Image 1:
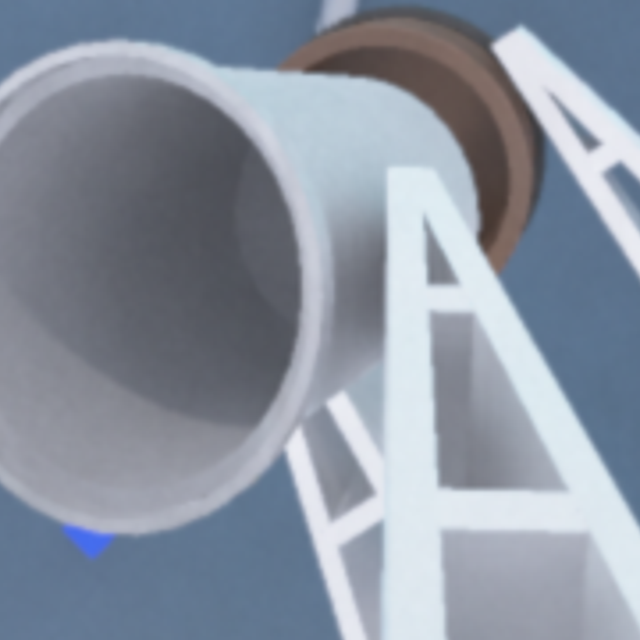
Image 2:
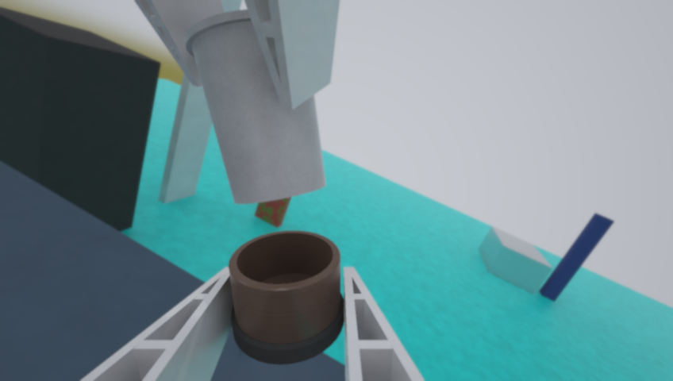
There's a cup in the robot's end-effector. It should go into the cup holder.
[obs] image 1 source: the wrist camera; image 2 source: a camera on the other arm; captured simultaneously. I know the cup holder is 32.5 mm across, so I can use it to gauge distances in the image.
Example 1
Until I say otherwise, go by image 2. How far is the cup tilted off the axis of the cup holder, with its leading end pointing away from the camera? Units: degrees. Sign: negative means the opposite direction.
-13

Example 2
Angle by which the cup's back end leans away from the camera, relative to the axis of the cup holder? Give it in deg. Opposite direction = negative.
13

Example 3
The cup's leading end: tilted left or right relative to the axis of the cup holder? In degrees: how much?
right, 7 degrees

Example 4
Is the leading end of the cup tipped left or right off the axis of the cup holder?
right

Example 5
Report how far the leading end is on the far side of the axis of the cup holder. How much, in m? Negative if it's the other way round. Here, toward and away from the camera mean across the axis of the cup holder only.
0.000
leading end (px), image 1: (350, 213)
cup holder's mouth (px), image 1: (379, 176)
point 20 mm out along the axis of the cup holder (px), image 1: (354, 206)
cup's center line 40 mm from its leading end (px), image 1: (154, 267)
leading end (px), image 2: (281, 192)
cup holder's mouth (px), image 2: (285, 254)
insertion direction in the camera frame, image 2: [0.00, 0.94, 0.33]
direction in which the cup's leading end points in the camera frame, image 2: [0.17, 0.98, 0.14]
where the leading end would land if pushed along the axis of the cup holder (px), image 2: (285, 255)
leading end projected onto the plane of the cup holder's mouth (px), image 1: (378, 178)

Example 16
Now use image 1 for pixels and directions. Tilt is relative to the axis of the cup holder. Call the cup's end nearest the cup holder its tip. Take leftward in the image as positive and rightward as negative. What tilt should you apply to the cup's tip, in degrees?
14°
